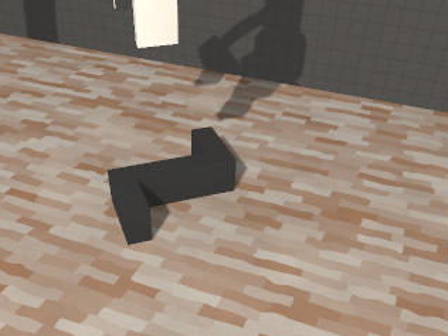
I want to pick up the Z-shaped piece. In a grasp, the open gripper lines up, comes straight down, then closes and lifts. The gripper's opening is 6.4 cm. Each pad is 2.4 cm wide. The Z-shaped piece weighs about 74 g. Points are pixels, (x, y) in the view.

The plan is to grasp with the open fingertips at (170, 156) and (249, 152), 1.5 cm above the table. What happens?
It's held firmly, and lifts cleanly.
